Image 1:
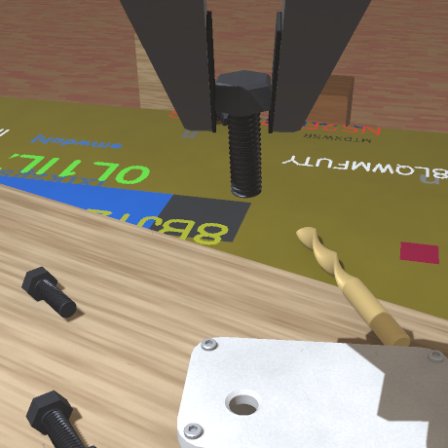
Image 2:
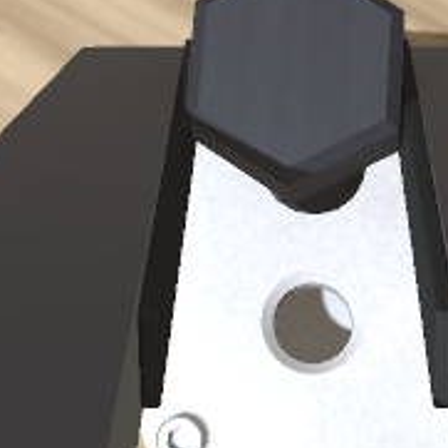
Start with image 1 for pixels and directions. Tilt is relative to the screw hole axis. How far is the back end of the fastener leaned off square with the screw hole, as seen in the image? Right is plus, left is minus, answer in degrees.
-2°
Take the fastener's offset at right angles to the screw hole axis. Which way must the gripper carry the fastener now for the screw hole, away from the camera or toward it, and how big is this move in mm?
Toward the camera, 3 mm.
